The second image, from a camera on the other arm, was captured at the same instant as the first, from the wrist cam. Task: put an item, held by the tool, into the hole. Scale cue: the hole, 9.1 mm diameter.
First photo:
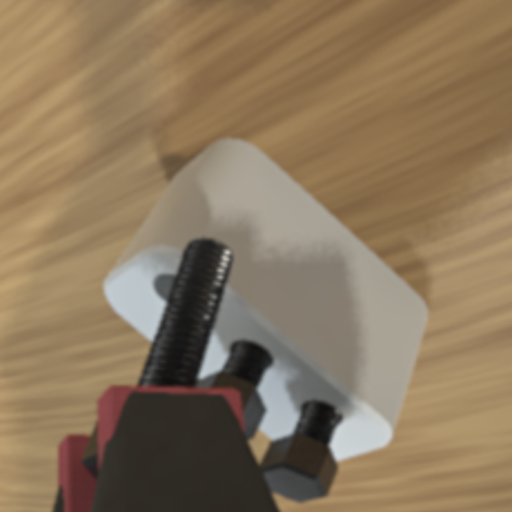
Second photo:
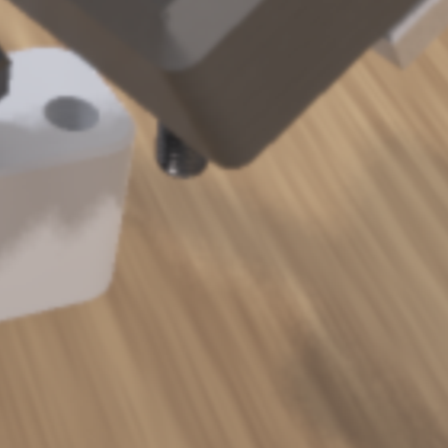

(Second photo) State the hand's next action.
Tilt the item's rear end 5° right and 9° farther from the camera, pivoting on its tip. Move the item 17.6 mm left and 16.3 mm farther from the camera. Then push it straight in.
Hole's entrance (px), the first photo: [174, 291]
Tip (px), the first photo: [209, 253]
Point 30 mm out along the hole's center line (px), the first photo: [96, 416]
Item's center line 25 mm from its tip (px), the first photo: [166, 386]
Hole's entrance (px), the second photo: [71, 113]
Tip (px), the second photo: [181, 160]
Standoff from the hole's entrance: 7.9 mm
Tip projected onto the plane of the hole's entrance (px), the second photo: [174, 199]
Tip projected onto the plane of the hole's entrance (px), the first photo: [227, 220]

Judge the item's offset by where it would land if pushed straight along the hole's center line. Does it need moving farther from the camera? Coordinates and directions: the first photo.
Yes.

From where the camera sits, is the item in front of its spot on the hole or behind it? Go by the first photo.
in front
